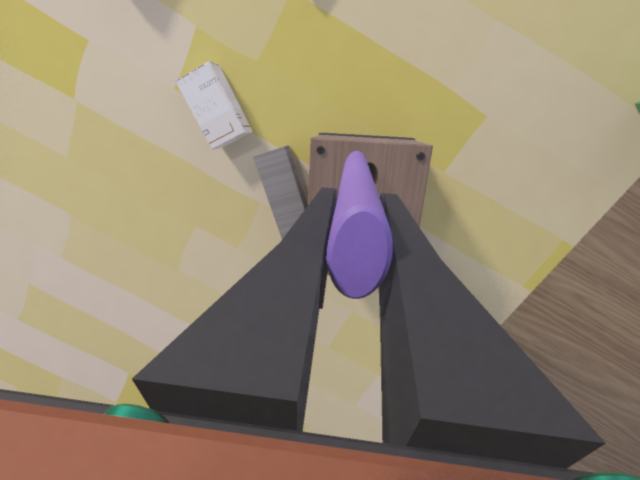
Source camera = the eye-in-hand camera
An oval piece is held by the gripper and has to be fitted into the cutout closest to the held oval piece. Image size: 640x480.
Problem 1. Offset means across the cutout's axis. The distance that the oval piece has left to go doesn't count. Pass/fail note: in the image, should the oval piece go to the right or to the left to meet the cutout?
To the right
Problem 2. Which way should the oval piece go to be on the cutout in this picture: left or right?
right
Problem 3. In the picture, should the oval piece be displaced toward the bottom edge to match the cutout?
Yes
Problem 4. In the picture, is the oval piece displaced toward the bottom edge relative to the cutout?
No
